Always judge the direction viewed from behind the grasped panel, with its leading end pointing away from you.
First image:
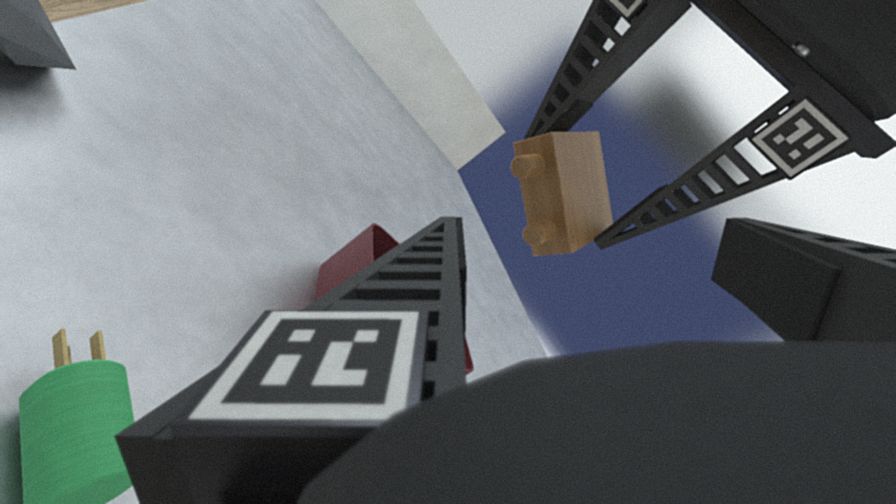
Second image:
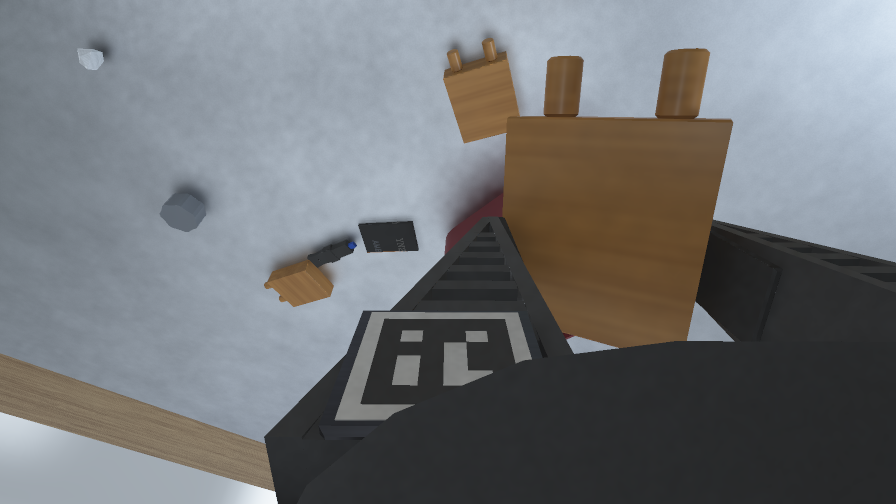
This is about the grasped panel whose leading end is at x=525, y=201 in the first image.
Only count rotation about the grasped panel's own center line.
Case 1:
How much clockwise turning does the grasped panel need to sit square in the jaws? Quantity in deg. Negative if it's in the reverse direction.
31.9
